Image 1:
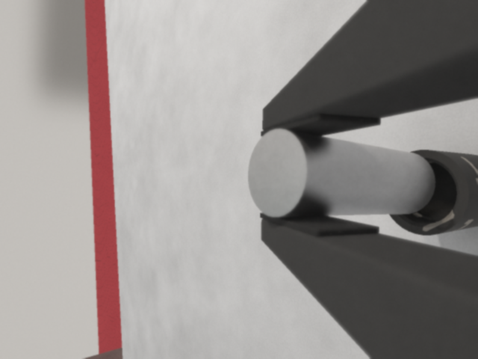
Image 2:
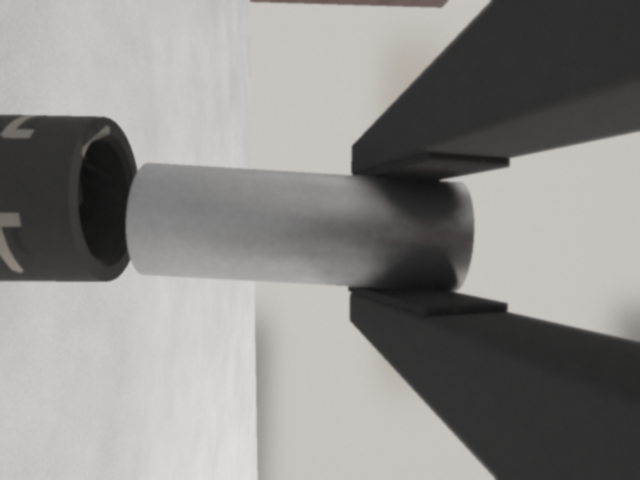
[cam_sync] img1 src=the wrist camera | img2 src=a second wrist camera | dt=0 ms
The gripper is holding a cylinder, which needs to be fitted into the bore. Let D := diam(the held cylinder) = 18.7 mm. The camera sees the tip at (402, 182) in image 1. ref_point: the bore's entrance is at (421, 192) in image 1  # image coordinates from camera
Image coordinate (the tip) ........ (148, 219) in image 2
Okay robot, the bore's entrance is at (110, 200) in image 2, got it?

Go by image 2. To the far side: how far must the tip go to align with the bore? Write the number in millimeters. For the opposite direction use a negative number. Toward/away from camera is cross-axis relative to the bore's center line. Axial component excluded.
-2.9
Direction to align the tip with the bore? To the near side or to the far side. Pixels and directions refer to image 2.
near side
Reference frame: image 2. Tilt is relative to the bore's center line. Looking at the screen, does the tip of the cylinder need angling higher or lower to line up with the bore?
Lower
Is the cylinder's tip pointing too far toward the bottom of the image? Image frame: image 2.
No
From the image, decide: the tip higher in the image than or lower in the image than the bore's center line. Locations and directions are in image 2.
lower
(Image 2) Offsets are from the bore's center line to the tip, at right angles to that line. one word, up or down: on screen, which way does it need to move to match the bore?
up
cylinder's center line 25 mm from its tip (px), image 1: (351, 178)
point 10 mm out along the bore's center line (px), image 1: (403, 193)
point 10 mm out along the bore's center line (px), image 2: (174, 201)
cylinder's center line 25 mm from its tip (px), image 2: (299, 227)
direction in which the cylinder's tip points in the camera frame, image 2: [-1.00, -0.06, -0.03]
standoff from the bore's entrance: 4.9 mm
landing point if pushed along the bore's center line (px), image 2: (118, 218)
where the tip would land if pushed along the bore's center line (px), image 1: (411, 182)
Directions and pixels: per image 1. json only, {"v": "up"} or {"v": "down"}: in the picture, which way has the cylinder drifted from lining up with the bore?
{"v": "up"}
